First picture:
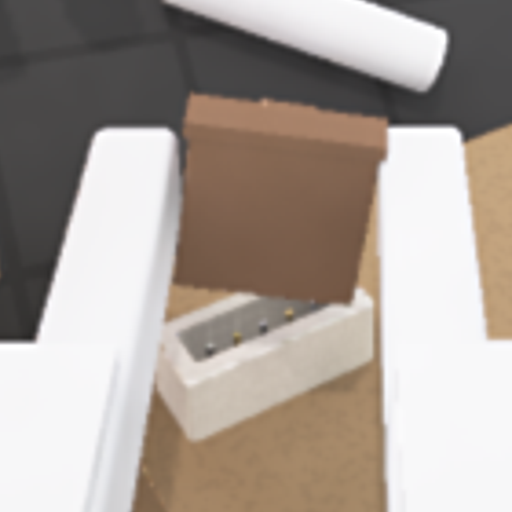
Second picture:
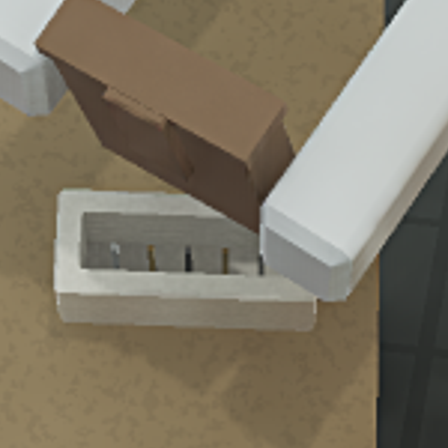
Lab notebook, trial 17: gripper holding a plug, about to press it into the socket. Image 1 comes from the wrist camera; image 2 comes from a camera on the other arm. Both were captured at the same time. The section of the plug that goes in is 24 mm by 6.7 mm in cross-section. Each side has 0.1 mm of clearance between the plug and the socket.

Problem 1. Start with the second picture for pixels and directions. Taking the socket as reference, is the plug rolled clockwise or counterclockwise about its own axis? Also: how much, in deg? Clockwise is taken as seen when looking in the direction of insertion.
31.5 degrees clockwise
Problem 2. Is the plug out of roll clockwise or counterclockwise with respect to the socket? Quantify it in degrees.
31.5 degrees clockwise
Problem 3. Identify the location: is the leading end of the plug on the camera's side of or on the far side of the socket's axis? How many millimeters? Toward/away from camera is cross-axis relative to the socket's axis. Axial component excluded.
4.5 mm to the far side
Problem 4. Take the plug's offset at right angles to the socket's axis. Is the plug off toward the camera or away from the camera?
away from the camera
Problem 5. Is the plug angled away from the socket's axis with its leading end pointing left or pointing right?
Right
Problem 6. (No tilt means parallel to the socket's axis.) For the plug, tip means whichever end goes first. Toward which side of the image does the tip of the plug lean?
Right
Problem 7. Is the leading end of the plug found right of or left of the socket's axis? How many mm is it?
2.1 mm right
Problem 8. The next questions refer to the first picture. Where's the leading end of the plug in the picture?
(263, 282)
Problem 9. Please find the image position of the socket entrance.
(262, 315)
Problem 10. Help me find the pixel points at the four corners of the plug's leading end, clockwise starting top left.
(177, 256), (352, 277), (352, 308), (171, 286)
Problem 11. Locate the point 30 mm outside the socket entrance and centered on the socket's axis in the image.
(253, 142)
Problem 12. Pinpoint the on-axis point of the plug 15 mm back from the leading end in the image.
(278, 187)
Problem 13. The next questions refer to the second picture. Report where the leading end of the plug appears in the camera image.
(205, 171)
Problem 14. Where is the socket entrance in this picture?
(188, 244)
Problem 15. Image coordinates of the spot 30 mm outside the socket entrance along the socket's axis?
(184, 140)
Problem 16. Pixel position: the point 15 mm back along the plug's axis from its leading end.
(178, 114)
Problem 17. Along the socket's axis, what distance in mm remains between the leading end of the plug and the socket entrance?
10.6 mm
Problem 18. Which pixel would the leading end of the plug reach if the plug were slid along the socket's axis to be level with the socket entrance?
(206, 206)
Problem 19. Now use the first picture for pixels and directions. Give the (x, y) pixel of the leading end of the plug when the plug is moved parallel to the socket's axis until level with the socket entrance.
(267, 340)
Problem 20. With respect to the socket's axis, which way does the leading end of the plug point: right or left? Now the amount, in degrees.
9.7 degrees left
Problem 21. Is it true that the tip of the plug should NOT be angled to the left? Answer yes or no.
yes
